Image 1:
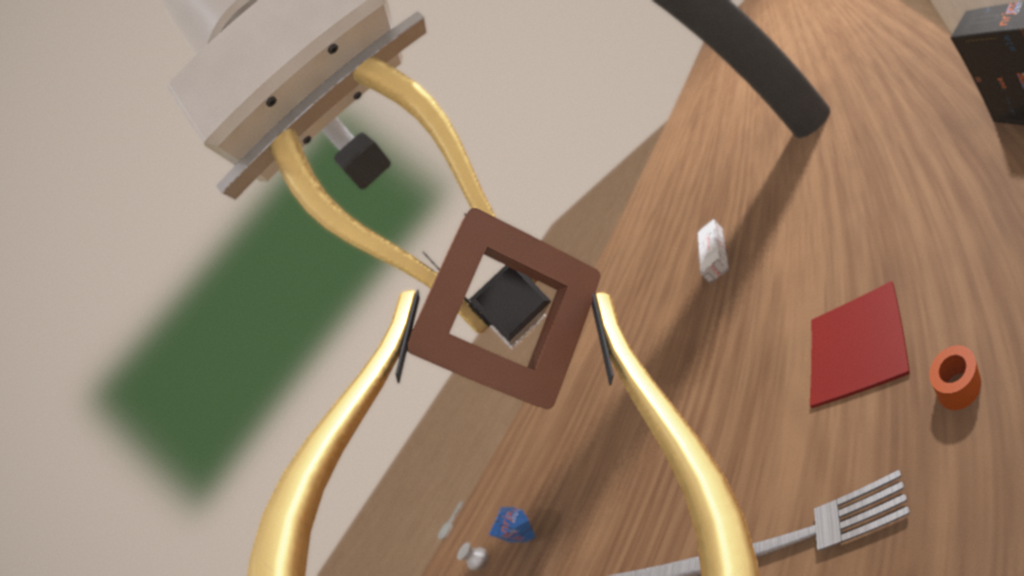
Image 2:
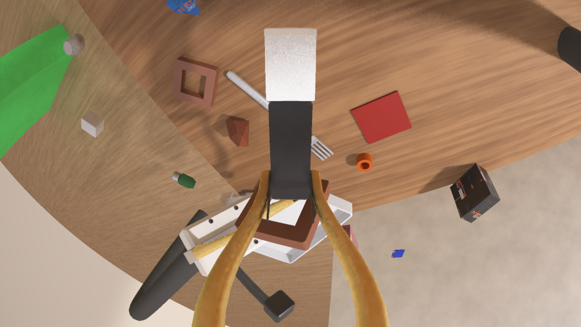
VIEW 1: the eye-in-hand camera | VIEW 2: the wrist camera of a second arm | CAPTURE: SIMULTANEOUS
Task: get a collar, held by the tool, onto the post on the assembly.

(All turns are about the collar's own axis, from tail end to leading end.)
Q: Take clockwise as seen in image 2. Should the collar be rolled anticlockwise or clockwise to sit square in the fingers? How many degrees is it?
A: 22.1 deg clockwise
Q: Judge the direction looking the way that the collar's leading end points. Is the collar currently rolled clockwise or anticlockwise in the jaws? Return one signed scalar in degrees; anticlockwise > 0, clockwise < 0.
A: -22.1
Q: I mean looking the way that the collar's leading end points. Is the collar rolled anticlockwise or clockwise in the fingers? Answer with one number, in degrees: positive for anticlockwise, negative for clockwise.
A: -22.1
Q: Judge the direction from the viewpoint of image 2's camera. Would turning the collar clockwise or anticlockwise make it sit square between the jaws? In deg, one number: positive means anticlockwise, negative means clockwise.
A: -22.1
